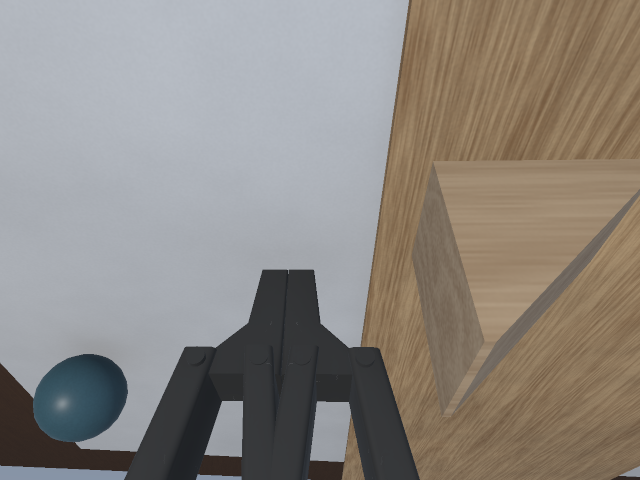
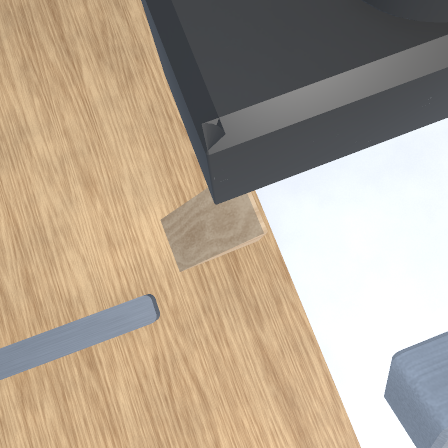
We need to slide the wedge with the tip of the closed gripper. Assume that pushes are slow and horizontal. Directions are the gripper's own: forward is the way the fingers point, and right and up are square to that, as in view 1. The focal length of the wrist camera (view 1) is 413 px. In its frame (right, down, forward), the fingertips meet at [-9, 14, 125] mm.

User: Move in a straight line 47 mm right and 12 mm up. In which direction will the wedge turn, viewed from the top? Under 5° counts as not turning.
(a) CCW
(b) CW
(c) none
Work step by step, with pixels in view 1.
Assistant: The push goes from [289, 286] to [455, 262].
In view 1, it goes mostly right.
The center of mass is at [507, 260]. Projected to the push's height, it's at [498, 236].
The push's line passes below the center of mass.
Pushing right, below the center of mass, turns it counterclockwise.
Answer: a

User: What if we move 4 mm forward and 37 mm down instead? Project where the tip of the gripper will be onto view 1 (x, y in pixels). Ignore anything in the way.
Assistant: [295, 335]

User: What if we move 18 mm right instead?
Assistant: [348, 287]

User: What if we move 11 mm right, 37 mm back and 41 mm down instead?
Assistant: [324, 458]

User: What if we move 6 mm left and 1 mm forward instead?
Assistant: [269, 283]
